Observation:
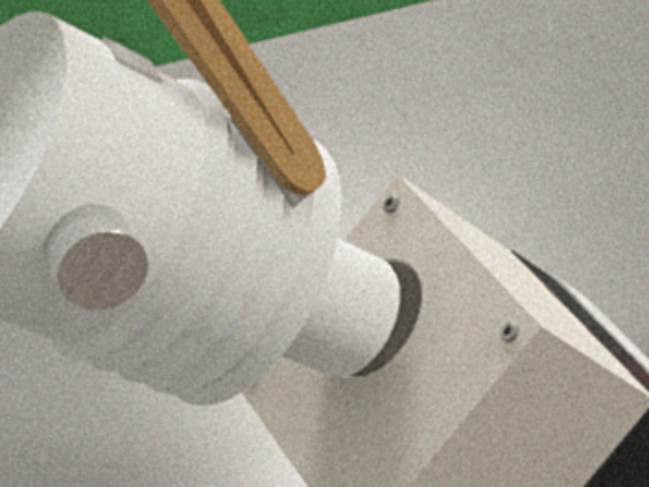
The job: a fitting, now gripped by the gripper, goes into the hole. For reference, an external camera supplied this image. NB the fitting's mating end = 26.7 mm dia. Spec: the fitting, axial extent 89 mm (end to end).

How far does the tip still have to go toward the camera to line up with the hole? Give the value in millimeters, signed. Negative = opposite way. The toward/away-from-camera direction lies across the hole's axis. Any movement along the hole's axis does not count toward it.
-1.9

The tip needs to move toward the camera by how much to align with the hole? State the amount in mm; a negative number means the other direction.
-1.9

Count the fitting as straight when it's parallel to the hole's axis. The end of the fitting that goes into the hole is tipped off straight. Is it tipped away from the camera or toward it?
toward

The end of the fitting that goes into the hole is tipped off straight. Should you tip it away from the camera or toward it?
away

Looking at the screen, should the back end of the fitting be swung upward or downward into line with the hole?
upward

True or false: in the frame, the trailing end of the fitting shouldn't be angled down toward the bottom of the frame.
True

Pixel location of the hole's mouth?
[372, 317]

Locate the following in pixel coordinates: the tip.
[358, 319]

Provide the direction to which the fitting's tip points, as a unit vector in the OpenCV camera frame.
[0.63, 0.38, 0.68]

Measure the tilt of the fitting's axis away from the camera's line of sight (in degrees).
57

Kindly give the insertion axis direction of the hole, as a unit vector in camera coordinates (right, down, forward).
[0.53, 0.43, 0.73]

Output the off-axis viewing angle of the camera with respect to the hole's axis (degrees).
51

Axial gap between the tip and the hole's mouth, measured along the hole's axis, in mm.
4.3 mm

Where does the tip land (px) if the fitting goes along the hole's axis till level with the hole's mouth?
[372, 327]

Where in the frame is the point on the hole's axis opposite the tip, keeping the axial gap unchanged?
[358, 309]
